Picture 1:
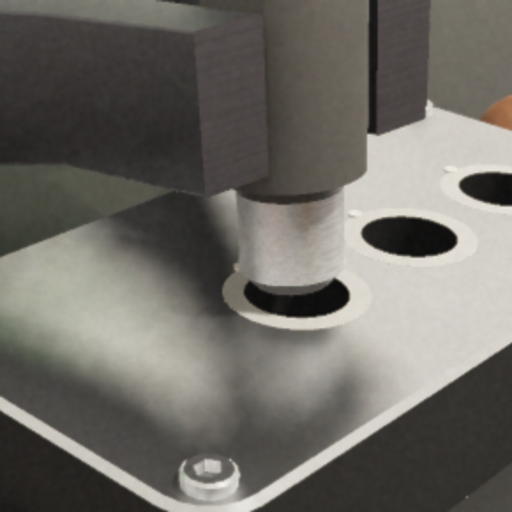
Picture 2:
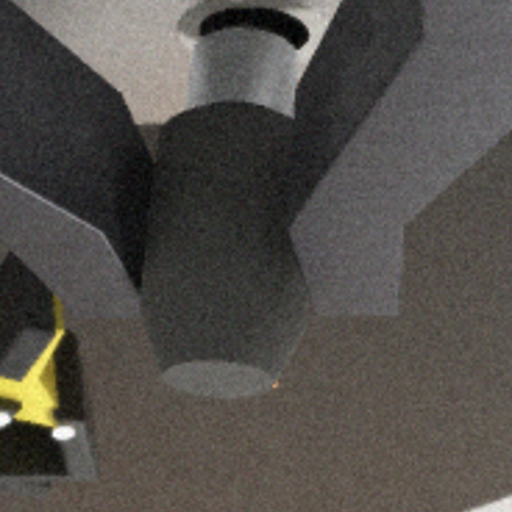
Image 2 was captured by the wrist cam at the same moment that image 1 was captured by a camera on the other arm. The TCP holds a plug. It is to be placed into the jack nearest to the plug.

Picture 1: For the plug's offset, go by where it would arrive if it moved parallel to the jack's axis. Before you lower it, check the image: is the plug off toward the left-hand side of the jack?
Yes

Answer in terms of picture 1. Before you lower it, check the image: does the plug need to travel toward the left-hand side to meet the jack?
No

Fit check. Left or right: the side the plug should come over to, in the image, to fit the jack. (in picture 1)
Right

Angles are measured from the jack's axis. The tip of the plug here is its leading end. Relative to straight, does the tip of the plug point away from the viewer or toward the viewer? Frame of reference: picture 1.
toward

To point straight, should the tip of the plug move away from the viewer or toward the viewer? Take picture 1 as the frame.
away

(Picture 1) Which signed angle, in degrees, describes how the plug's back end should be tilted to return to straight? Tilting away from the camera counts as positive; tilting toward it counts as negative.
-4°

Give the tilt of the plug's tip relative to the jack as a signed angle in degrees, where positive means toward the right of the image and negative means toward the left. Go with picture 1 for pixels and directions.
+5°

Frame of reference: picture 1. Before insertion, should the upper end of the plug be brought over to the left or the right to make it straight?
right
